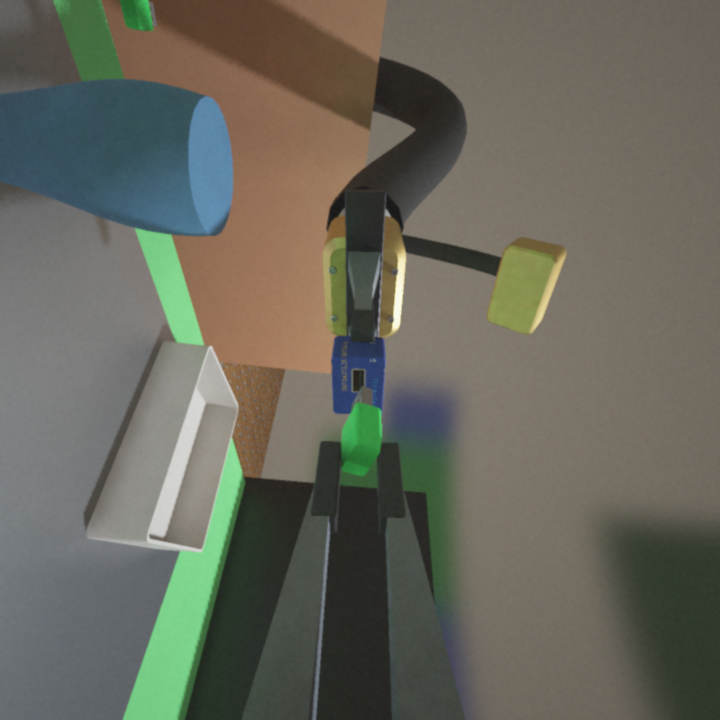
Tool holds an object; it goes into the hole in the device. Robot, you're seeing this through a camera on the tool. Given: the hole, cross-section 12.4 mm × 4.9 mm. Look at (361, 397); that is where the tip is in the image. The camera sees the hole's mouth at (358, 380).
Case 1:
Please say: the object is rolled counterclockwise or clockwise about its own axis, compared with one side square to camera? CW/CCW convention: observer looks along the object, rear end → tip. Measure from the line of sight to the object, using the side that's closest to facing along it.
Clockwise
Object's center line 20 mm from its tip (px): (360, 435)
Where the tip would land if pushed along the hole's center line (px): (362, 373)
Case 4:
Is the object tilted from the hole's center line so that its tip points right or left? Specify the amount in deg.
0.1° right
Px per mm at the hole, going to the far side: 1.7
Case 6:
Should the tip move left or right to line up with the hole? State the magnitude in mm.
2 mm left
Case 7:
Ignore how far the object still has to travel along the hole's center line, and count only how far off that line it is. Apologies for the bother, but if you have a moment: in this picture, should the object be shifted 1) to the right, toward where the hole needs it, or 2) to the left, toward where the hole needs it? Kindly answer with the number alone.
2
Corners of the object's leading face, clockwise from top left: (361, 385), (372, 388), (361, 409), (351, 406)
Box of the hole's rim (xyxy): [352, 369, 364, 391]
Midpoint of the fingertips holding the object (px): (359, 450)
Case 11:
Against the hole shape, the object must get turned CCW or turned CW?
CCW
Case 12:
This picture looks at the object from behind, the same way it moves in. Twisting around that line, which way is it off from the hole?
Clockwise.
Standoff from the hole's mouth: 16 mm
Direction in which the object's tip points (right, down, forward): [0.02, -0.59, 0.80]
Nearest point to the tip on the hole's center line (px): (357, 405)
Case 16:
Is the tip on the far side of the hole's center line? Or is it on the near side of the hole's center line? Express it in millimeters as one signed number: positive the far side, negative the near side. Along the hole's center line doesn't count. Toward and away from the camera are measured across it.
-4
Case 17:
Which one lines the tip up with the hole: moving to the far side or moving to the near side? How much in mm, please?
4 mm to the far side
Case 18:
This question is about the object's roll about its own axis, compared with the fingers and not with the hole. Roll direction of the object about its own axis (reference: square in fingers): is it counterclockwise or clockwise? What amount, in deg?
20.6° clockwise
